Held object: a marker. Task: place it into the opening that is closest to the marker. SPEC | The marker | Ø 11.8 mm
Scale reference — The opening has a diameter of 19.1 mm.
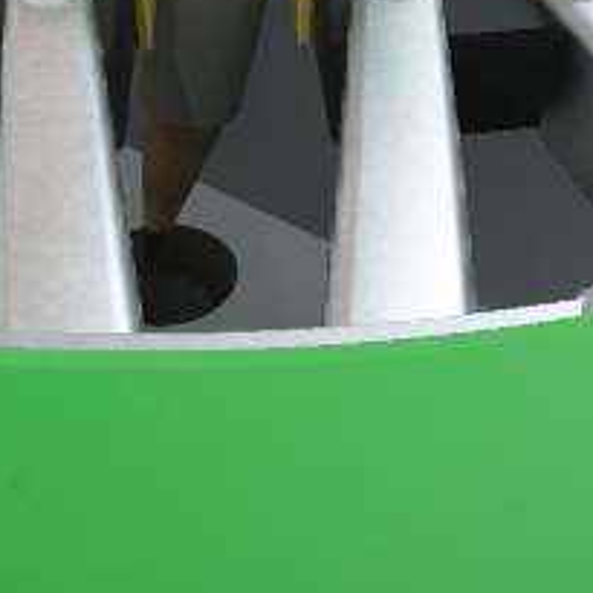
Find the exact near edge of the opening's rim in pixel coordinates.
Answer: (169, 325)
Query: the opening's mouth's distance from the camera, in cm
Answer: 13.0 cm
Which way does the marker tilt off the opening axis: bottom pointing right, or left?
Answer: left
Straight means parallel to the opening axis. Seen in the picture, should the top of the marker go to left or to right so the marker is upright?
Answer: left
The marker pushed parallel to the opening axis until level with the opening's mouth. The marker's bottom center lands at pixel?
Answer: (153, 298)
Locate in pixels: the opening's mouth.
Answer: (163, 272)
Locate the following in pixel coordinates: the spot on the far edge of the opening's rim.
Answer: (158, 224)
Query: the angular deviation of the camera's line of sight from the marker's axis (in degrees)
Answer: 45.9 deg
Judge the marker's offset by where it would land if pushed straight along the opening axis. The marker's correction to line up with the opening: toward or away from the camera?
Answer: Away
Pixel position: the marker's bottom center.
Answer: (149, 260)
